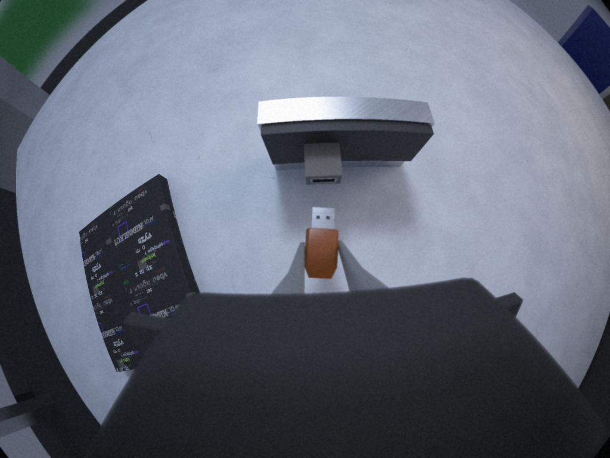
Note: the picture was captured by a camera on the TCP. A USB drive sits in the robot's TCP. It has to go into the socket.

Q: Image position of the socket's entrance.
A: (323, 180)
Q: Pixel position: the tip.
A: (323, 208)
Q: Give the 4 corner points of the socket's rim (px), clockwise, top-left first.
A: (312, 179), (335, 178), (334, 181), (312, 182)
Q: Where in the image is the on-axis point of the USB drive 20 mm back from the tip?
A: (321, 245)
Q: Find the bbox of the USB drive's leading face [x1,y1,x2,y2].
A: [312, 206, 334, 210]
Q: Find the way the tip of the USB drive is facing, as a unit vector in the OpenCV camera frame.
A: [0.06, -0.97, 0.22]
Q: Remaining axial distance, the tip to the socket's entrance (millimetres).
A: 16.1 mm
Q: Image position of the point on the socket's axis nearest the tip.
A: (325, 208)
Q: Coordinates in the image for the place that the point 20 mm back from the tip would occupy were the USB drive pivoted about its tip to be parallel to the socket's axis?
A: (325, 245)
